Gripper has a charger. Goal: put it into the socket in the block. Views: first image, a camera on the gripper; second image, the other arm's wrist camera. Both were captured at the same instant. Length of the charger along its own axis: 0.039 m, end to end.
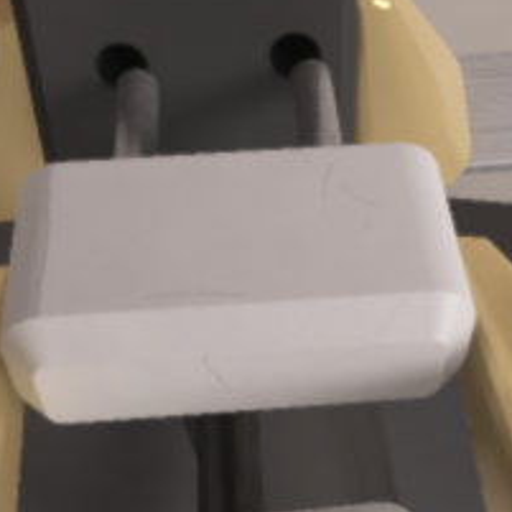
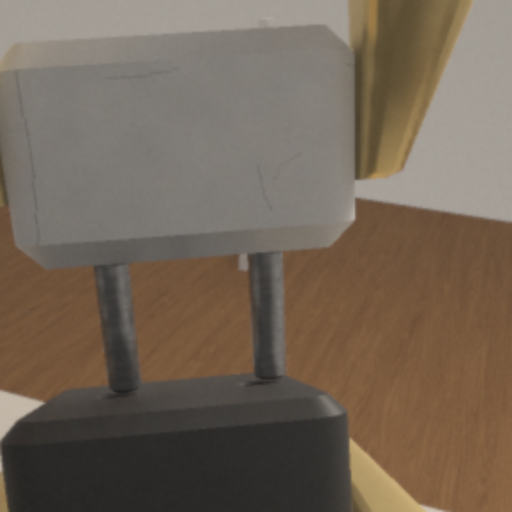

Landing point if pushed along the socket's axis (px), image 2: (198, 389)
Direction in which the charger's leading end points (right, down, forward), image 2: [0.07, 0.94, 0.34]
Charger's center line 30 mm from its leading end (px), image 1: (237, 293)
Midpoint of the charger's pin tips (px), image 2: (198, 382)
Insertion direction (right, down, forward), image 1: [-0.08, -0.62, 0.78]
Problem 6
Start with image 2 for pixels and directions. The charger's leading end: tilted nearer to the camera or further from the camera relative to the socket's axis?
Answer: Further
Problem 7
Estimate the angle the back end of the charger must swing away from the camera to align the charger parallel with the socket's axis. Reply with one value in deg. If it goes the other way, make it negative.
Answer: 11
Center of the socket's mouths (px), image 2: (186, 389)
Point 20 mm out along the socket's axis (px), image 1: (211, 164)
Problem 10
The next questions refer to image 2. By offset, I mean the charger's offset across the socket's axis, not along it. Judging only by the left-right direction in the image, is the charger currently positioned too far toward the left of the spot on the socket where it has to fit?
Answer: No
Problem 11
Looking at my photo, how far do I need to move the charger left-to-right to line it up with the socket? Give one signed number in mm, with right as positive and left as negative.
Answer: -1.7 mm
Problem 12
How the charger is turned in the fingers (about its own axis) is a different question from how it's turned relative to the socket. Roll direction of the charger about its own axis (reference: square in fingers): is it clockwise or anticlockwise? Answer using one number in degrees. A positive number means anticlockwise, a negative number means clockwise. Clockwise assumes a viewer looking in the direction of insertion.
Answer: 0
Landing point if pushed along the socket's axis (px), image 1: (223, 73)
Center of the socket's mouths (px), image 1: (207, 62)
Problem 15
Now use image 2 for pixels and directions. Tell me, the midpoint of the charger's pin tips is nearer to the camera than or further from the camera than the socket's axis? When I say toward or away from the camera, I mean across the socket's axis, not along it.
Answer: Nearer
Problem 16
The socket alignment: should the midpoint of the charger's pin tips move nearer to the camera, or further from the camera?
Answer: Further
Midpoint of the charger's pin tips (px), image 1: (223, 77)
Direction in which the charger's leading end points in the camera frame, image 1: [-0.08, -0.75, 0.65]
